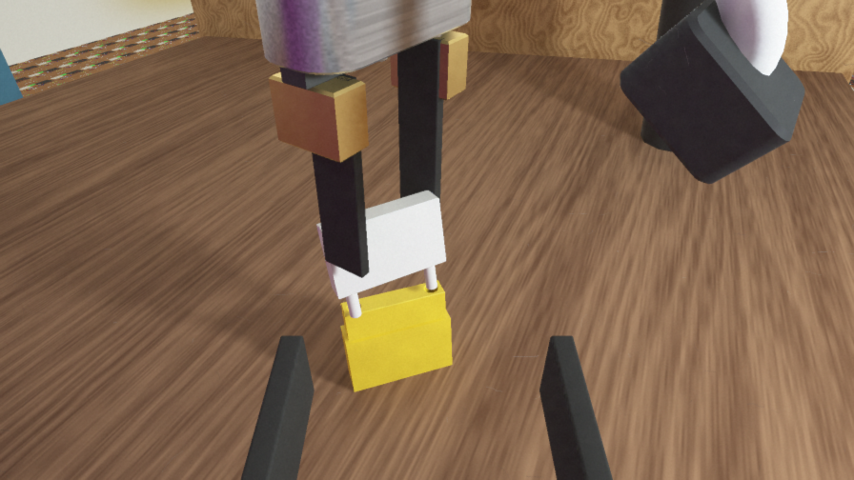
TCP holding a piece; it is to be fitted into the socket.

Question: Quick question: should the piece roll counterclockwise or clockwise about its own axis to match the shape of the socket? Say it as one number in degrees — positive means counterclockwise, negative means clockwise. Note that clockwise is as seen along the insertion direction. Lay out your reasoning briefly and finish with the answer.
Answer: Across its leading end, its midline runs from (350, 317) to (436, 285)
Matched to the socket, that would run from (349, 313) to (438, 288)
So it's rolled about 8° counterclockwise
Answer: -8
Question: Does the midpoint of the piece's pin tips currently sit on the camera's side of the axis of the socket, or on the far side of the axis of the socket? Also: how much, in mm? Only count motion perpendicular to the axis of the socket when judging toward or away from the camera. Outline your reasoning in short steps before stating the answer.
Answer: Leading end at (394, 300), socket at (393, 297)
Gap along the axis ≈ 3.8 mm
Pushed straight in, it lands at (395, 306)
Its miss has a component of 9.5 px towards the camera
Scale that way ≈ 1.25 px/mm
Offset = 9.5 / 1.25 = 7.6 mm
Answer: 7.6 mm to the camera's side
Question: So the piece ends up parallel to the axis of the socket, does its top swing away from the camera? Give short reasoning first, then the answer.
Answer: Leading end at (394, 300)
50 mm back along its center line: (379, 212)
If it were straight, that would be at (385, 215)
The difference has a component of 3.5 px away from the camera
At about 1.11 px/mm, that's 3.5 / 1.11 = 3.2 mm
Its top leans asin(3.2 / 50) = 4° that way, so its leading end points towards the camera
Answer: no
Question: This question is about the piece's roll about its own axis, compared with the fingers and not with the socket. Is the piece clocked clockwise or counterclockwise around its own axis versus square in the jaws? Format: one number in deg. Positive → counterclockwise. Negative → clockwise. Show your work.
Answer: Across its leading end, its midline runs from (350, 317) to (436, 285)
Square in the fingers, that would run from (364, 328) to (421, 276)
So it's rolled about 30° clockwise
Answer: -30
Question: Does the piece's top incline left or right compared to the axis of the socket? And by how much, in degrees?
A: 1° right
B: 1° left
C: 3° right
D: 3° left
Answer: D
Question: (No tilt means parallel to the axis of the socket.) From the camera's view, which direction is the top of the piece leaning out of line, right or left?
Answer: Left
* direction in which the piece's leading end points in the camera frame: [0.11, 0.86, 0.50]
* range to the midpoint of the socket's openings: 28.3 cm
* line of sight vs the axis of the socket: 51°
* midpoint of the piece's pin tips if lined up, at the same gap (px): (392, 291)
